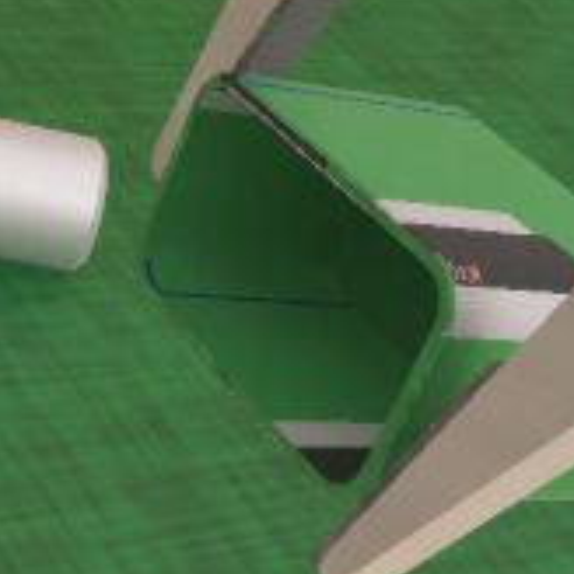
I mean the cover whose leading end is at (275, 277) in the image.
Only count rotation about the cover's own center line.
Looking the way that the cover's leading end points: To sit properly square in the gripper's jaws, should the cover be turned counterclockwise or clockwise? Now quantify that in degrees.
counterclockwise, 18°
